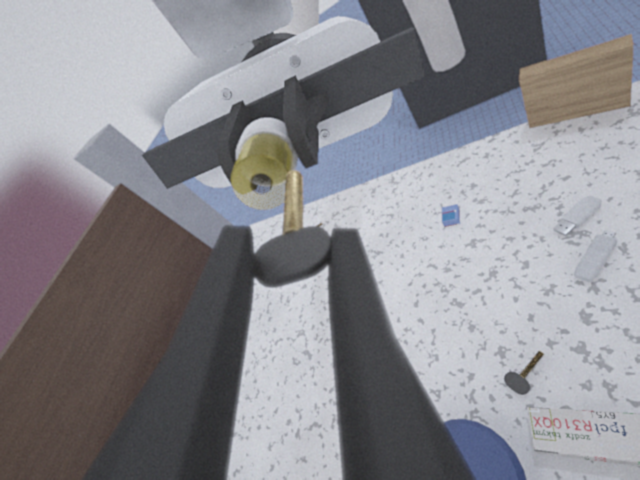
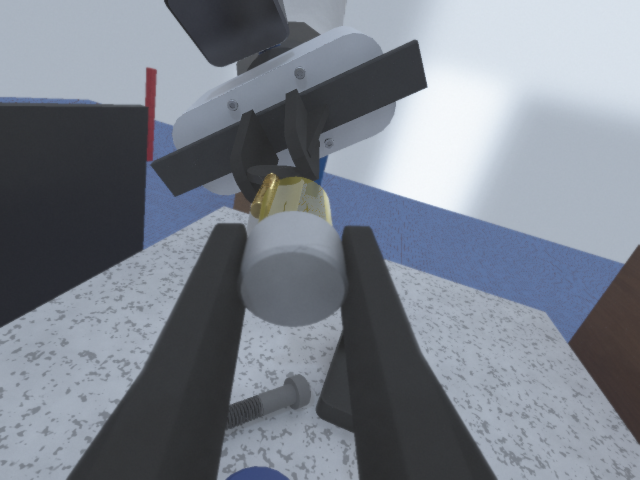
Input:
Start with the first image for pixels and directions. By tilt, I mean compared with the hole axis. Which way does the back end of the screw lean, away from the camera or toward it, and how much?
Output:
Away from the camera, 8 degrees.
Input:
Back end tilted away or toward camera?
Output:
away
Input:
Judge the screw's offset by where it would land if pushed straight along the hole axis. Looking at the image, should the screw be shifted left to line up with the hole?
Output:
Yes
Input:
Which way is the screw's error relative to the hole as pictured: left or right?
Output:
Right
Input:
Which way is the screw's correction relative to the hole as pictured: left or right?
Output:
Left
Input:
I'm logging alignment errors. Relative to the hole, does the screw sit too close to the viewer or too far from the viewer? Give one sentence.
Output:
It sits too close to the viewer.
